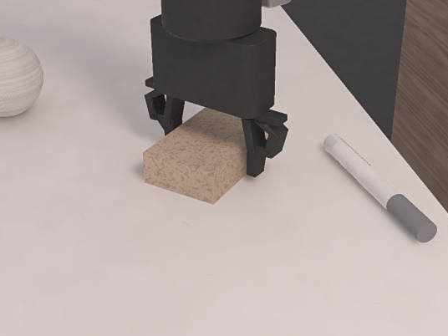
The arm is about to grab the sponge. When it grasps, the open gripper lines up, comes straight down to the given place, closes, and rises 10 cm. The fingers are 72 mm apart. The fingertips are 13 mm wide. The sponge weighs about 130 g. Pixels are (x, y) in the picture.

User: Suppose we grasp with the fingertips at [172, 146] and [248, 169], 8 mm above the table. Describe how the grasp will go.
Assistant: It's held firmly, and lifts cleanly.
